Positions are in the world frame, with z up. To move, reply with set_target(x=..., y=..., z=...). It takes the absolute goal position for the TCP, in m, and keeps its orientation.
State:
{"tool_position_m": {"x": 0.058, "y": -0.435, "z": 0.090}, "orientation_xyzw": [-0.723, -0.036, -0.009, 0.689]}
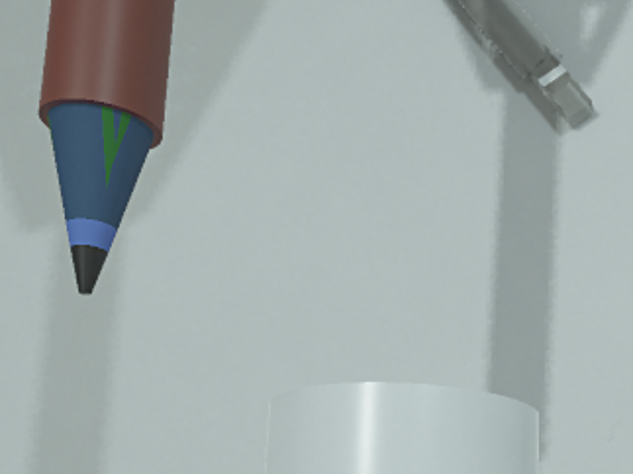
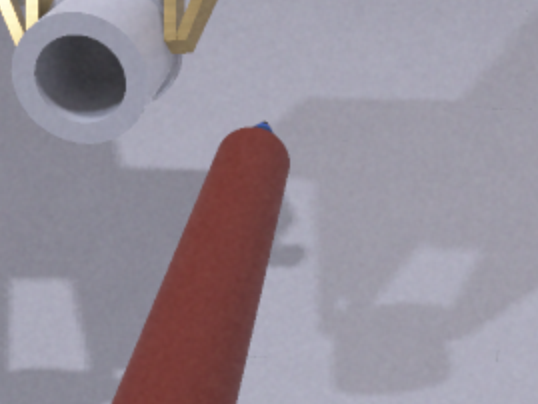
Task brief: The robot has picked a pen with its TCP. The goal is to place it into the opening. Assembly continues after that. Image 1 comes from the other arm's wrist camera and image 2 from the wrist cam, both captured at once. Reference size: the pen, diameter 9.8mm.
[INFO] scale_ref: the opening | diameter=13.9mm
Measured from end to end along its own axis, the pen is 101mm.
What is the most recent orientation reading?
[-0.723, -0.036, -0.009, 0.689]
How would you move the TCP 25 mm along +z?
set_target(x=0.058, y=-0.435, z=0.115)
